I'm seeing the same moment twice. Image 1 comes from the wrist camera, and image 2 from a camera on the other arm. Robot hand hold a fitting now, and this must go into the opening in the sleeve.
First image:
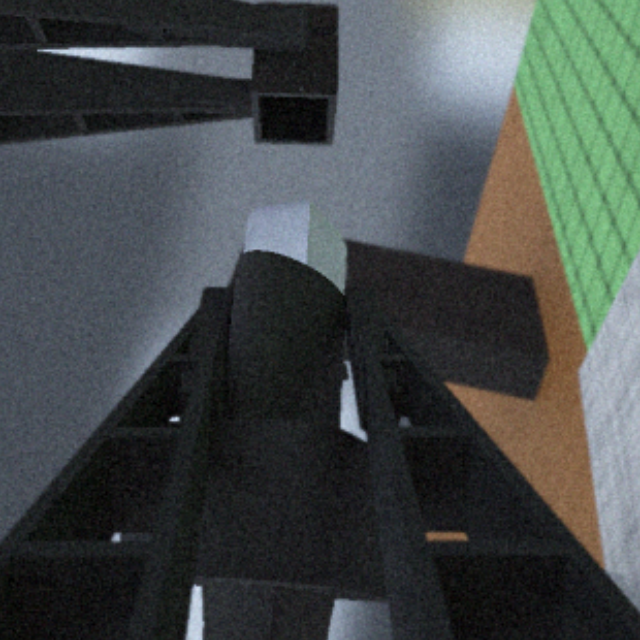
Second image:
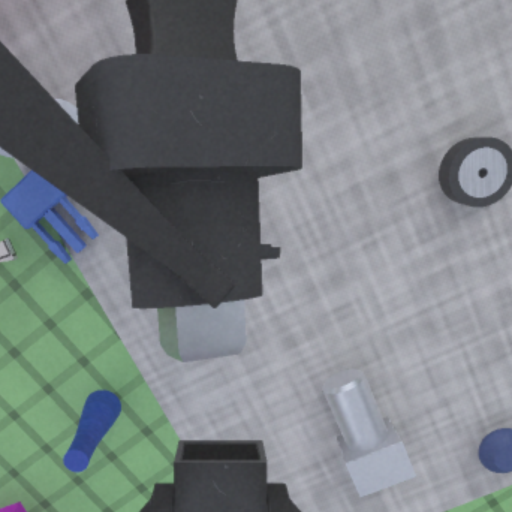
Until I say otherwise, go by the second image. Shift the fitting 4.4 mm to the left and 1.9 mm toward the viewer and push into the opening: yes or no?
No. That move goes the wrong way. Tilt the fitting's tail end 3 degrees to the right and 2 degrees away from the viewer, pivoting on its tip. Twist it 26 degrees clockwise, as seen from its tail end. Shift the fitting 4.4 mm to the right and 1.9 mm toward the viewer. Then slide it straight in.
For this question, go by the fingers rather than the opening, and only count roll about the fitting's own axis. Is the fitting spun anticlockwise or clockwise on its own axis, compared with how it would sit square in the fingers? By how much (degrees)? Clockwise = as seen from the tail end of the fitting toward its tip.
25 degrees anticlockwise
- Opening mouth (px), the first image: [293, 120]
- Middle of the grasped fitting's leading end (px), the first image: [299, 220]
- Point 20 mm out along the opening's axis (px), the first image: [290, 207]
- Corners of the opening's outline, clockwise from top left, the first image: [259, 97], [328, 99], [324, 141], [262, 139]
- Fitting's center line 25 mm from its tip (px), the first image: [289, 347]
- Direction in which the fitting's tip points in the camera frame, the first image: [0.08, -0.86, 0.50]
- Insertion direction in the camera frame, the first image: [0.04, -0.89, 0.45]
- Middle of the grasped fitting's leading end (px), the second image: [203, 354]
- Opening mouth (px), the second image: [220, 450]
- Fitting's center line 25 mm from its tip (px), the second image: [197, 252]
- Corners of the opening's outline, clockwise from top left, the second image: [185, 442], [256, 442], [259, 460], [181, 459]
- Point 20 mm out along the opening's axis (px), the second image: [221, 373]
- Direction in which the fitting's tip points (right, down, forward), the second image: [0.05, 0.97, 0.23]
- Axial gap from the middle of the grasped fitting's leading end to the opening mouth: 24.5 mm
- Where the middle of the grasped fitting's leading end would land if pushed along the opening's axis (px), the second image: [203, 448]
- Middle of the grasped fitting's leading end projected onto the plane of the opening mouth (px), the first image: [303, 110]
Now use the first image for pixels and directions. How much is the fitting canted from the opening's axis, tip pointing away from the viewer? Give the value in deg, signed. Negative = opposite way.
3
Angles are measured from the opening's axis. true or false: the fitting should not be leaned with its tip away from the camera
true
